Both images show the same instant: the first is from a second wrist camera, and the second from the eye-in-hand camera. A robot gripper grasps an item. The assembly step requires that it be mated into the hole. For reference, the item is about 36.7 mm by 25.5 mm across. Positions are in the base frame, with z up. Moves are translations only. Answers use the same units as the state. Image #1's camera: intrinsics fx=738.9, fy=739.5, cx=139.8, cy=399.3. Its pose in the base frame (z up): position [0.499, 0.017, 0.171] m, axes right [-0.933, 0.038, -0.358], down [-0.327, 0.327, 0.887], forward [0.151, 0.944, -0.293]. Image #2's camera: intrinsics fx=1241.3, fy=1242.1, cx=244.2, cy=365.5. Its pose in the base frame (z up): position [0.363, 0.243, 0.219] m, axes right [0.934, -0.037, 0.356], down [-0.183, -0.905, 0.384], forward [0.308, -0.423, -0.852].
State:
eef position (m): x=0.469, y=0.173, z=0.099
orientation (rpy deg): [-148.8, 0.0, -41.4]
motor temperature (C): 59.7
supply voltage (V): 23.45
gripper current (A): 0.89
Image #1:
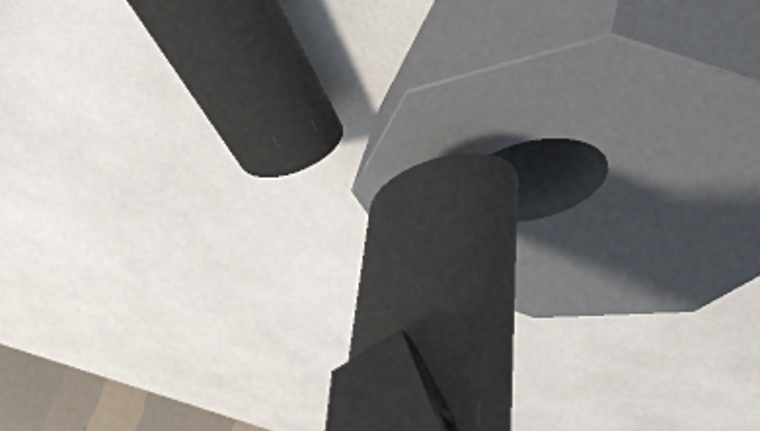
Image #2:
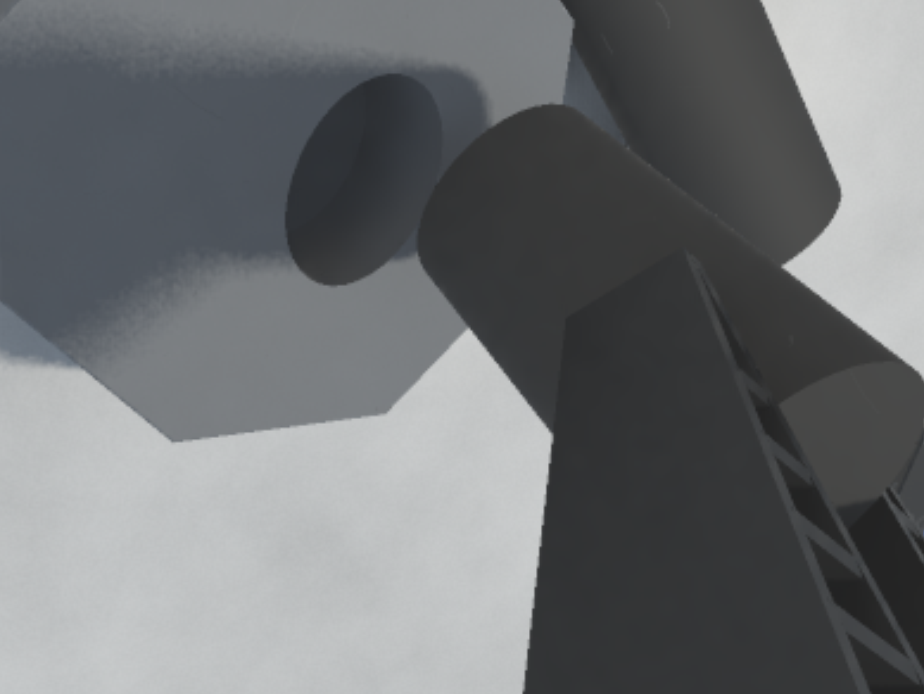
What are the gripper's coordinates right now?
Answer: x=0.469, y=0.173, z=0.099
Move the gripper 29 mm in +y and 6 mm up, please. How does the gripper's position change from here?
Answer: x=0.000, y=0.029, z=0.006
